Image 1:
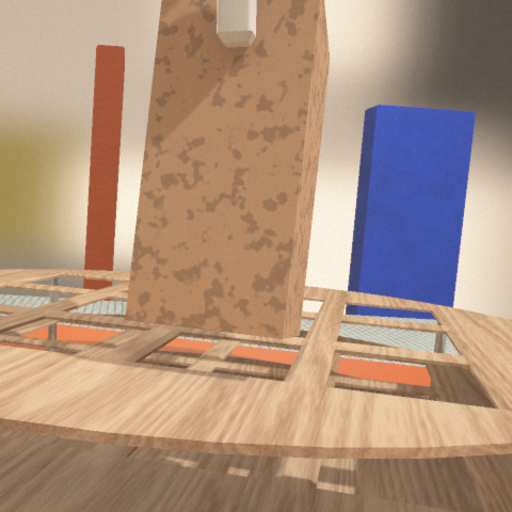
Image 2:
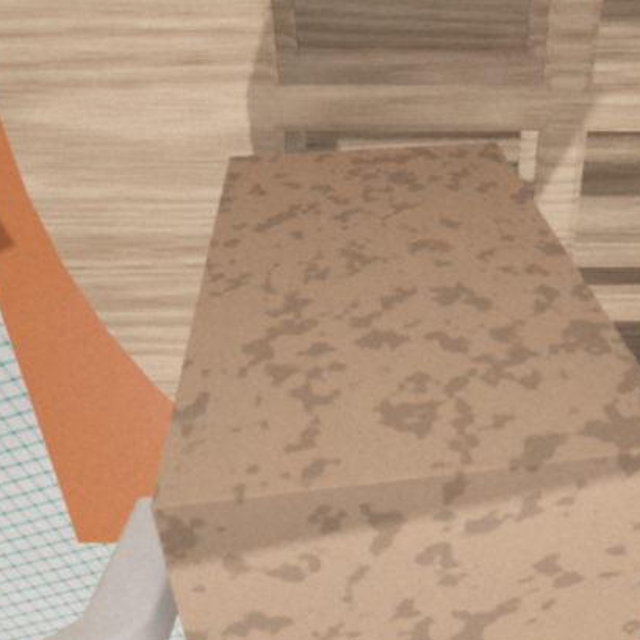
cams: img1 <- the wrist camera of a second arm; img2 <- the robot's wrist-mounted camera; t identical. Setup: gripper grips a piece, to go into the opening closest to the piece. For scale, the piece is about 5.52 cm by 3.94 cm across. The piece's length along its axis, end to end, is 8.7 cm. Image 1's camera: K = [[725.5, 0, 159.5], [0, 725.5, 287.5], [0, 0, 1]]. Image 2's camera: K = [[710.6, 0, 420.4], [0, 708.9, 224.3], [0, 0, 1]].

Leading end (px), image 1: (221, 328)
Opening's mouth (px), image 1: (224, 350)
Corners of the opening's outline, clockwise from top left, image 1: (130, 360), (182, 328), (301, 342), (282, 379)
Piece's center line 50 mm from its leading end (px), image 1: (241, 152)
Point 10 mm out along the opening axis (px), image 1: (227, 316)
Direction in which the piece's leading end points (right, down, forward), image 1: [-0.11, 0.99, -0.02]
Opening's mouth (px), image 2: (411, 214)
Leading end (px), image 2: (369, 231)
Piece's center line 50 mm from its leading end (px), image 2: (395, 381)
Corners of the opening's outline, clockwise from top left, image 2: (282, 133), (539, 133), (526, 287), (297, 287)
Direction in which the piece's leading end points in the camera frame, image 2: [-0.15, -0.47, 0.87]
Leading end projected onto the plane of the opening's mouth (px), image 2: (371, 215)
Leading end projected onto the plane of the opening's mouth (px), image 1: (219, 356)
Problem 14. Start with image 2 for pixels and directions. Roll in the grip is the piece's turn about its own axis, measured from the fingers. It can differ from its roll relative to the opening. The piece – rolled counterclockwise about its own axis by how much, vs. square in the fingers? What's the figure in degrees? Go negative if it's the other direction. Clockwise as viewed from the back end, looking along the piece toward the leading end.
0.0
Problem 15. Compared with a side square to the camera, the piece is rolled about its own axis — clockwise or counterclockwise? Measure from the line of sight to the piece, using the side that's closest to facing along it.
Clockwise
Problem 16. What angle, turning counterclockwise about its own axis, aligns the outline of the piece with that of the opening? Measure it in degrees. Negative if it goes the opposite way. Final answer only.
0.0
